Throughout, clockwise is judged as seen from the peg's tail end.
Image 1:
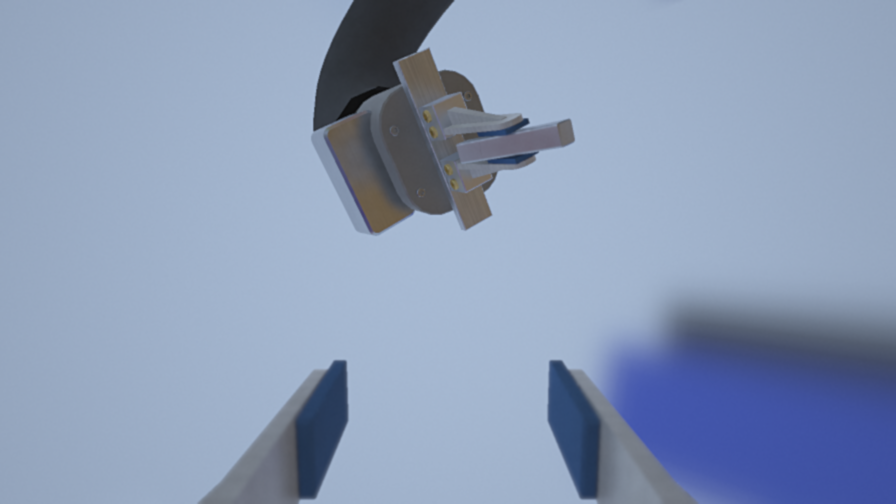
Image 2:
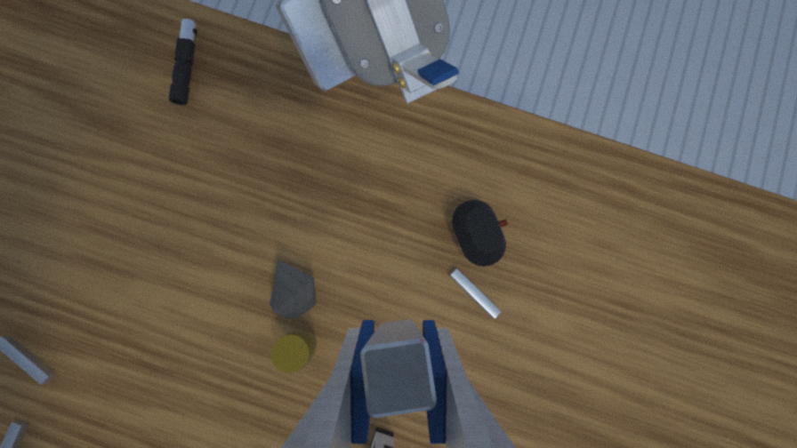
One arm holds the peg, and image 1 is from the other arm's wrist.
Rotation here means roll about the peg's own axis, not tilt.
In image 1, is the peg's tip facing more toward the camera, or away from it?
Toward
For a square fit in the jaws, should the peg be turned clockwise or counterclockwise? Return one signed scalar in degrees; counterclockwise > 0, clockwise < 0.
-8
